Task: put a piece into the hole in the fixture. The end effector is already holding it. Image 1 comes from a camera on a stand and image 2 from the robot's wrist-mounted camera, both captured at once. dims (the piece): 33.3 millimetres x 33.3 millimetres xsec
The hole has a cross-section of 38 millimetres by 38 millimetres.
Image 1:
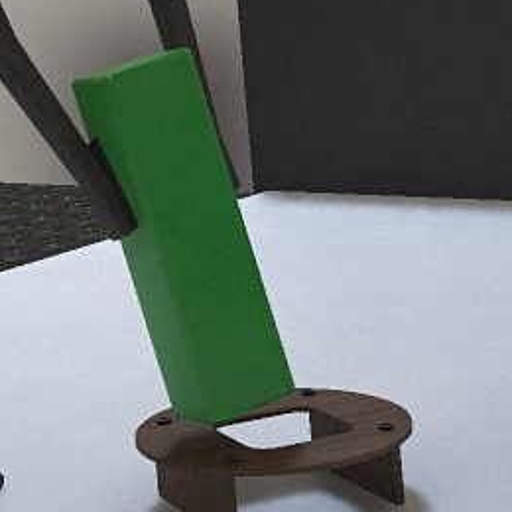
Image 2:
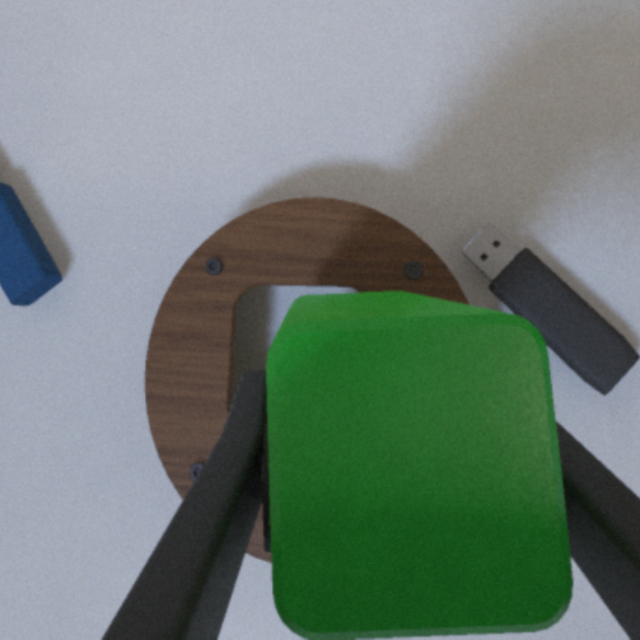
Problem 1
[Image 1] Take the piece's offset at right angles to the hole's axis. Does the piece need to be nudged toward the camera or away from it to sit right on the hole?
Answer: Away from it

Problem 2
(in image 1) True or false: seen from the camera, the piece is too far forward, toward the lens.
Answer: True

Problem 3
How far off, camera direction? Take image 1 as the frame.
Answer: 7.3 mm too close to the camera.

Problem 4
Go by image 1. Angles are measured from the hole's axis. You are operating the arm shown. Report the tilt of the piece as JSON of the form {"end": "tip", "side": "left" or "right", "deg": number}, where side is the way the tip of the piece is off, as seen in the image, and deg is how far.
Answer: {"end": "tip", "side": "right", "deg": 12}

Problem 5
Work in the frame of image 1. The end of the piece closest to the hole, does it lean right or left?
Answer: It leans right.

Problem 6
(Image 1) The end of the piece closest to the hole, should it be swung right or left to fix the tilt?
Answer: It should be swung left.

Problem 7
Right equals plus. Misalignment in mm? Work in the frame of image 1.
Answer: -15.1 mm

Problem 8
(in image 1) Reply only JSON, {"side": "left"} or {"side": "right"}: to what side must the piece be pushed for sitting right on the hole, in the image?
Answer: {"side": "right"}

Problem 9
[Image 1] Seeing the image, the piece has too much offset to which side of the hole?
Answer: The left
